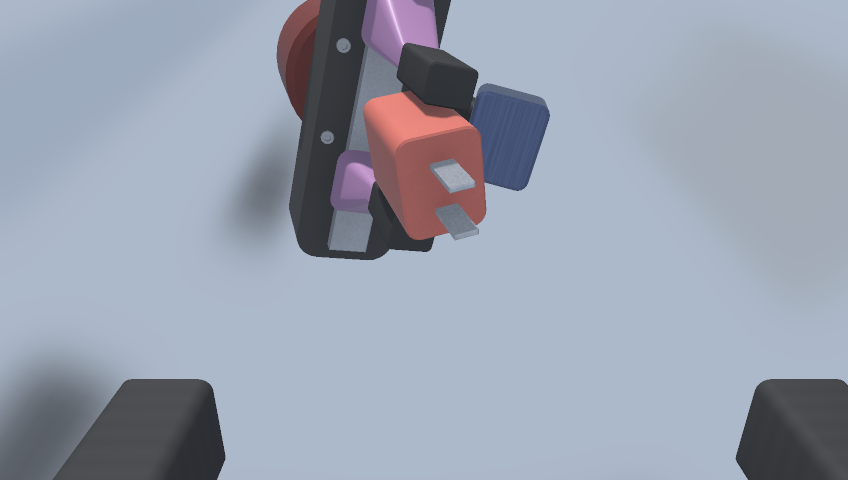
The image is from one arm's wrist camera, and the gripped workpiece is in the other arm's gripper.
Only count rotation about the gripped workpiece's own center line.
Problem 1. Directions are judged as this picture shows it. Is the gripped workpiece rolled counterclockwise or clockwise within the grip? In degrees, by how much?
21° counterclockwise

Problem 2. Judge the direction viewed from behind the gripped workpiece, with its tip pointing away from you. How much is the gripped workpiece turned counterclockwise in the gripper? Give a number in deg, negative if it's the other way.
-21

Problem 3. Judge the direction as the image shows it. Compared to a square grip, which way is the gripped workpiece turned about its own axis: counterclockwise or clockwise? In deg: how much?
21° counterclockwise

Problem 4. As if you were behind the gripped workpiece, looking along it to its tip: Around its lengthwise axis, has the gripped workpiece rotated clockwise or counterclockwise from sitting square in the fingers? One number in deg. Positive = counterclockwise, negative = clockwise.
-21
